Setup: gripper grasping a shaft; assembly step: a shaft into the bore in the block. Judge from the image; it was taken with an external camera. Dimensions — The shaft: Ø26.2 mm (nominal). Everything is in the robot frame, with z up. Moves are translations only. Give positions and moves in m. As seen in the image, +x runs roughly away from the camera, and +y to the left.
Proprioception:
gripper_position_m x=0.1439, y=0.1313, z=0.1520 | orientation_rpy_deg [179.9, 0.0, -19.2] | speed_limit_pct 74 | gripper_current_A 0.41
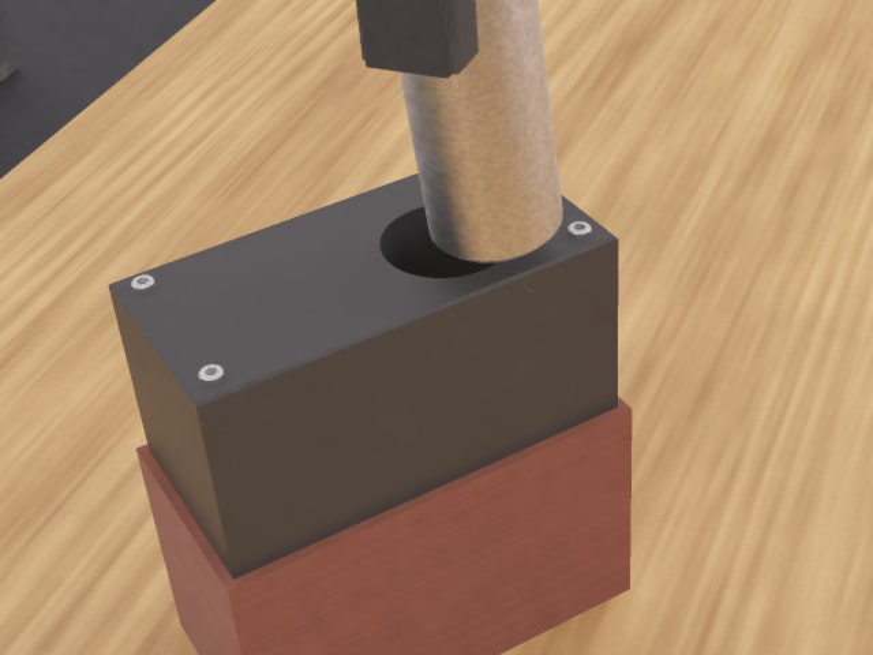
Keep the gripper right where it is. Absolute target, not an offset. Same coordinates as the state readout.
x=0.1439, y=0.1313, z=0.1520
